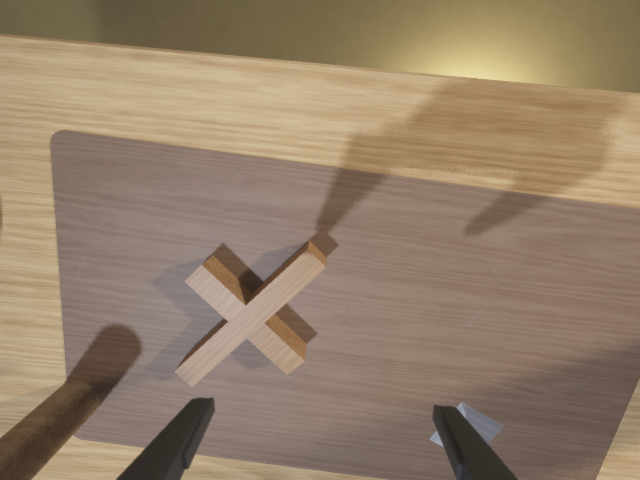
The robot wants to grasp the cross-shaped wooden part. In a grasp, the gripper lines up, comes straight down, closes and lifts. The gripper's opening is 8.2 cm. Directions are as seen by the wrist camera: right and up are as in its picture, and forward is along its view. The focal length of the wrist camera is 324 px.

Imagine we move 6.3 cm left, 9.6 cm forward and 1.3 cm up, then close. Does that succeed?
Yes.
